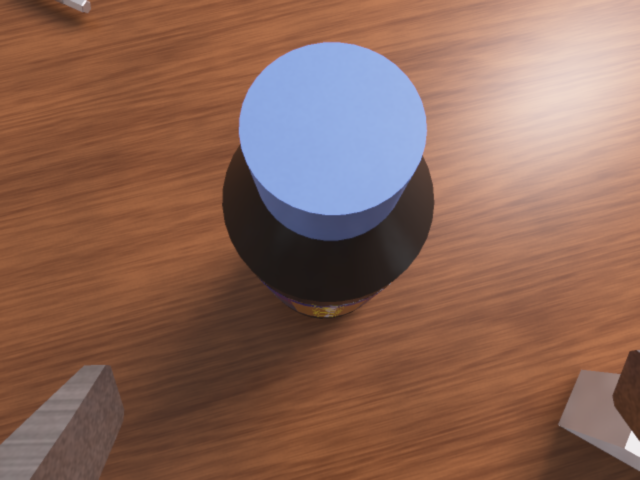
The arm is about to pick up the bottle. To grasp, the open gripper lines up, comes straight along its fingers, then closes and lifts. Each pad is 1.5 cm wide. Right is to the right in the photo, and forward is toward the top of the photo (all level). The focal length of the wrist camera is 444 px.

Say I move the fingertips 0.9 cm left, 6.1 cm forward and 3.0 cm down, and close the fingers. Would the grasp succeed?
Yes

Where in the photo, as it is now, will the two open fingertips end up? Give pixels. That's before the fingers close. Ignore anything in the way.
[151, 160] and [491, 151]

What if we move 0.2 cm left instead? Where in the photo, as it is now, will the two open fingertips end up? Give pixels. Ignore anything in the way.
[107, 388] and [610, 374]

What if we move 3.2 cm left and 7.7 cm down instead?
[122, 365] and [394, 358]

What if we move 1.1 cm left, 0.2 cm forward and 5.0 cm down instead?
[155, 363] and [478, 353]

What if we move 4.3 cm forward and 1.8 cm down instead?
[165, 207] and [549, 198]

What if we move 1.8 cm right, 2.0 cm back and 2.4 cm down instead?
[226, 463] and [638, 451]

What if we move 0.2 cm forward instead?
[118, 377] and [619, 363]

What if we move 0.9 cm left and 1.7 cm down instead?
[110, 380] and [535, 368]

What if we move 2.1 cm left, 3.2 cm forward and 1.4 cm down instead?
[70, 246] and [479, 235]
